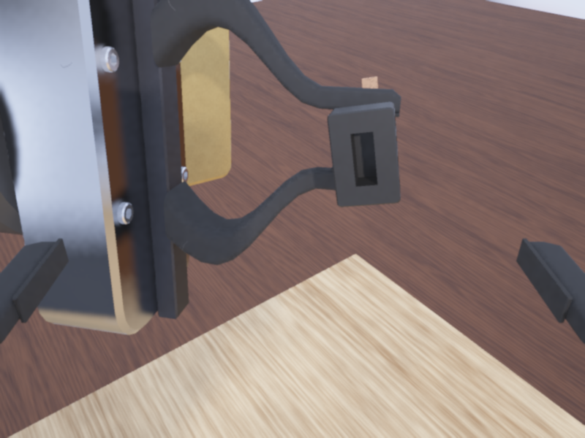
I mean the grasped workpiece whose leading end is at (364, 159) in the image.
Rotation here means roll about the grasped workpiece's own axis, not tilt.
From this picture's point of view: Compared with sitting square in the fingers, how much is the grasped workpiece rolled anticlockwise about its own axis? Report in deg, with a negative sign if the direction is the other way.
10

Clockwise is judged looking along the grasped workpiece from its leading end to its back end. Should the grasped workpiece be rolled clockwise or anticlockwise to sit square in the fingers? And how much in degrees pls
Clockwise, 10°

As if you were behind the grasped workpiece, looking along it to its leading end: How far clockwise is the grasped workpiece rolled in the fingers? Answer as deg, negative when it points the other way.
10
